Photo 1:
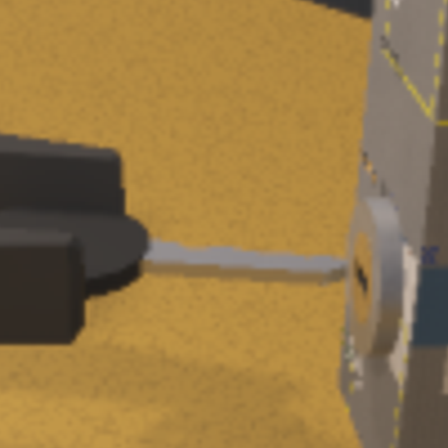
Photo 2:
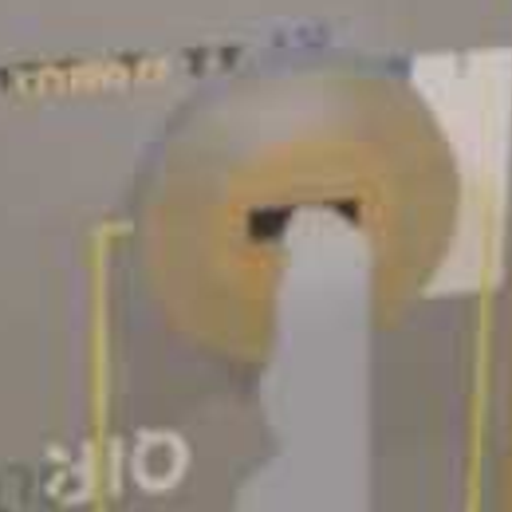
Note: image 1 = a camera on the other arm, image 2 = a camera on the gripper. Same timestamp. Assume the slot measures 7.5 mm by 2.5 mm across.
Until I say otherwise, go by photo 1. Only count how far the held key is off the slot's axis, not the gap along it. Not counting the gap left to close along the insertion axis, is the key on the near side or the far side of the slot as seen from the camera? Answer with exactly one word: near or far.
near

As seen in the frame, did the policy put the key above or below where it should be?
Above

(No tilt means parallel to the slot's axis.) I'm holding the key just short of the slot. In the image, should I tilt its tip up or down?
Up

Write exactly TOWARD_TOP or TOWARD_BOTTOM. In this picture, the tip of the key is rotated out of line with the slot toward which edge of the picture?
TOWARD_BOTTOM

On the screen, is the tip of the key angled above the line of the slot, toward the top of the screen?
No

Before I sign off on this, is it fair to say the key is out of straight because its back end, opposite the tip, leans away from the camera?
Yes
